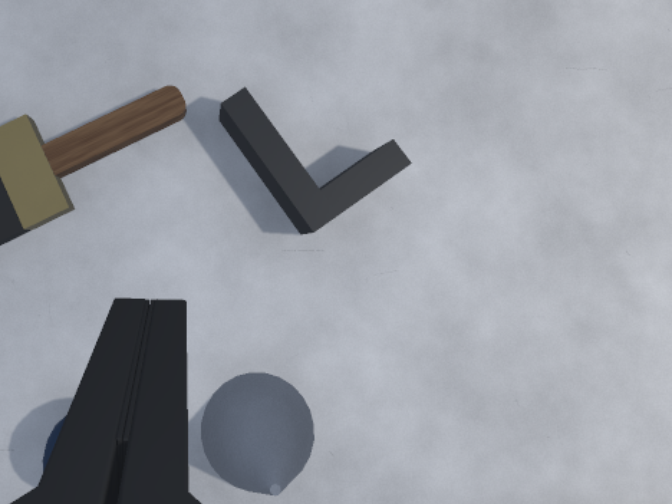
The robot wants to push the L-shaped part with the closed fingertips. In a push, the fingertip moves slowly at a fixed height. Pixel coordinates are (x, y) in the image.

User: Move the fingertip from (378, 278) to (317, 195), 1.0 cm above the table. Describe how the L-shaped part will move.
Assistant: It slides along with almost no turn.

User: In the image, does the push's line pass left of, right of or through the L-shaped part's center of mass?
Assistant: Through it

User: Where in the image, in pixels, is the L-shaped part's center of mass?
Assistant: (303, 170)

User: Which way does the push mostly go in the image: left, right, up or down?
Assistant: up
